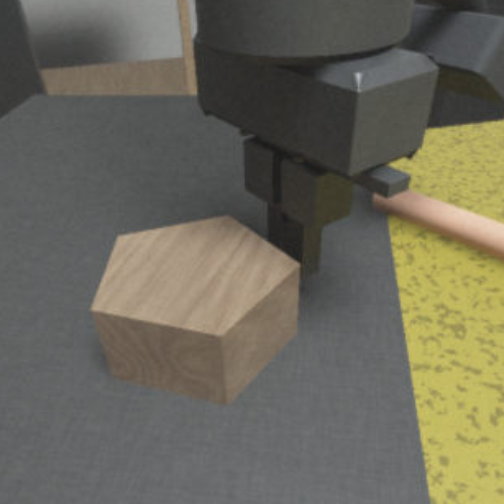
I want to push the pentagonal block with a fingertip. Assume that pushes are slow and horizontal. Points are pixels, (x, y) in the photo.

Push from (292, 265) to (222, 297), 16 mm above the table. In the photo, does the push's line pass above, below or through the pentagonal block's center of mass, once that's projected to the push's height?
Through it

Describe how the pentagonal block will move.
It slides along with almost no turn.
